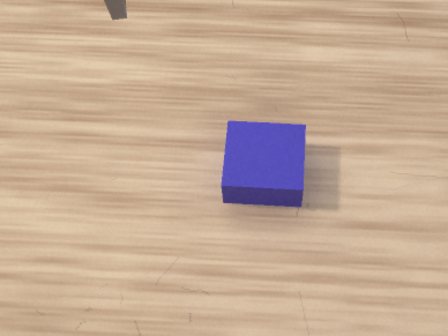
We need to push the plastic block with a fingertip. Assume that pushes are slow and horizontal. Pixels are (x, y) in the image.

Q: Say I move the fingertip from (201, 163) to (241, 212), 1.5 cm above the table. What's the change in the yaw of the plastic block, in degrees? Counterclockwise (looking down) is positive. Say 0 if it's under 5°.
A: 23
